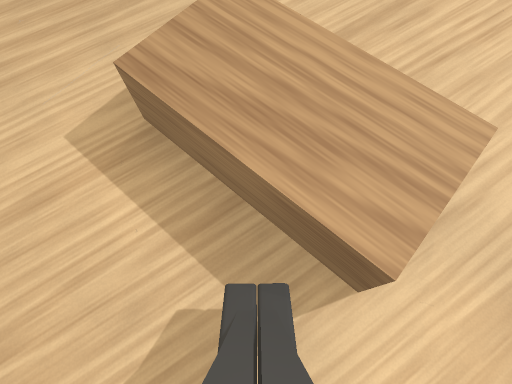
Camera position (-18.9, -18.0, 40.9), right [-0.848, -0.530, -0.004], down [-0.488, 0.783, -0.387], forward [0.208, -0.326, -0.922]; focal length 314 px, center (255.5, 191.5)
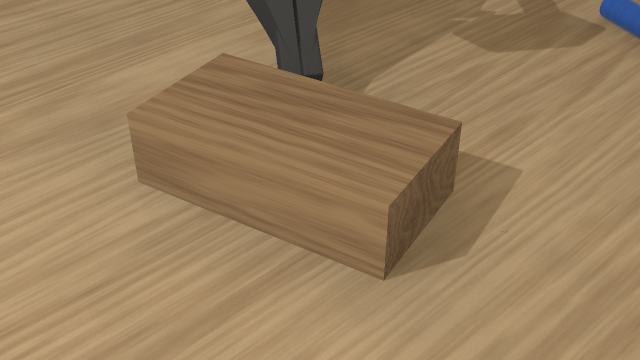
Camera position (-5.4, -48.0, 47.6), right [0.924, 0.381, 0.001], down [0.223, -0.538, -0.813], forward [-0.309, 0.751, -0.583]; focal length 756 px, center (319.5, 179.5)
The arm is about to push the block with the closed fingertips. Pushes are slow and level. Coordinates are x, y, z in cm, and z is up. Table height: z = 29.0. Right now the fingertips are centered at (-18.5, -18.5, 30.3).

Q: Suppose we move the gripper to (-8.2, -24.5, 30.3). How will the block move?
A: It slides, and turns clockwise by about 15° (seen from above).

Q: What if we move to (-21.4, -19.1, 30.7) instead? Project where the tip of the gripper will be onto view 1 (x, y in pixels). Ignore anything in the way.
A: (351, 338)

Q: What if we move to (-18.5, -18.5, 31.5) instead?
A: (256, 301)
